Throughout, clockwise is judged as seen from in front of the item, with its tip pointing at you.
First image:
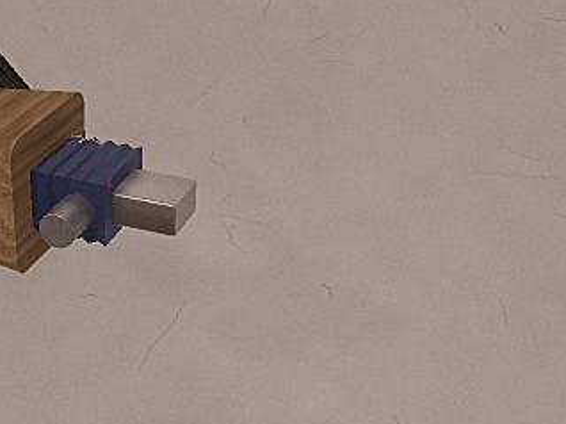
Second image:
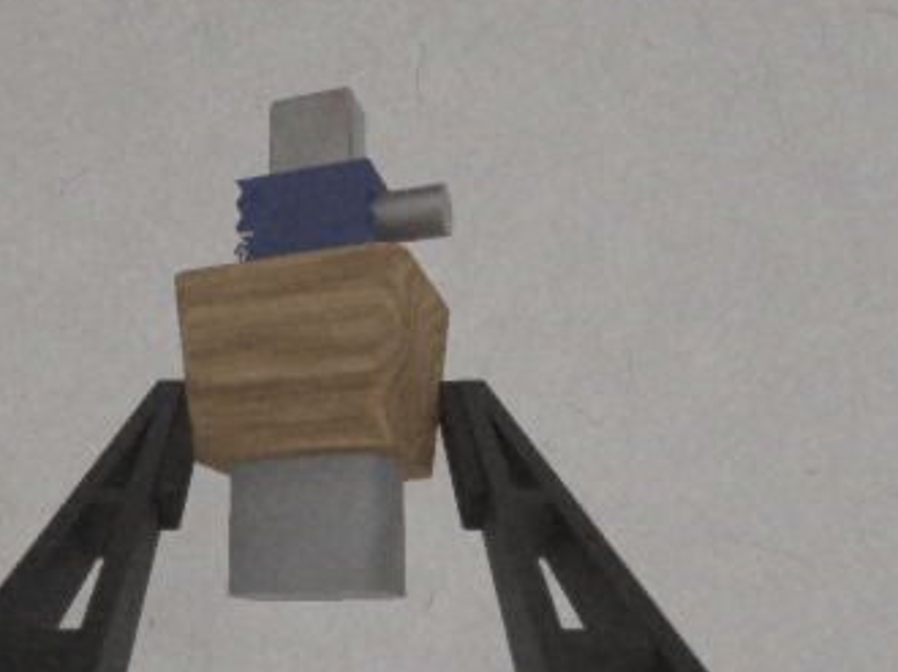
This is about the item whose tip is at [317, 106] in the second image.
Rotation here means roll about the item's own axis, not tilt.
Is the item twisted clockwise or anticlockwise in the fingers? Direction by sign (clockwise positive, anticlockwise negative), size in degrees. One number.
20
